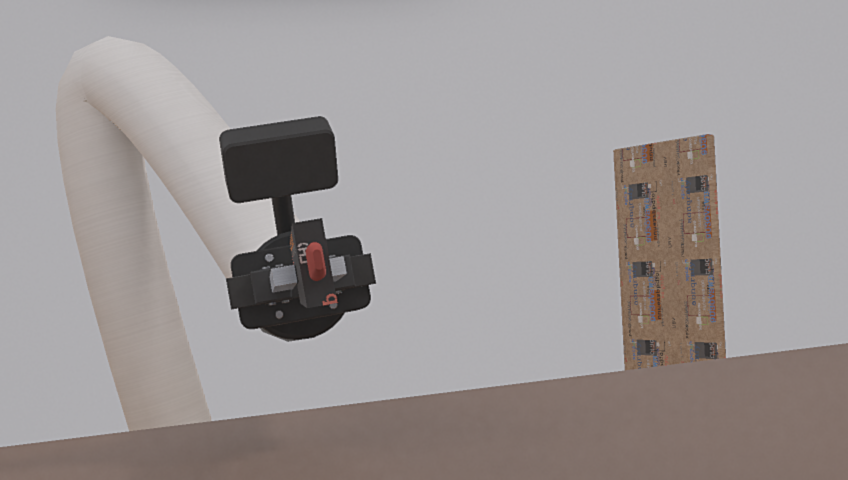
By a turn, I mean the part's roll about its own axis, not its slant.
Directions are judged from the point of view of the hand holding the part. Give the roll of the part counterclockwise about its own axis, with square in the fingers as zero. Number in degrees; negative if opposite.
0
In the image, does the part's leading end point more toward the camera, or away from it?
Toward
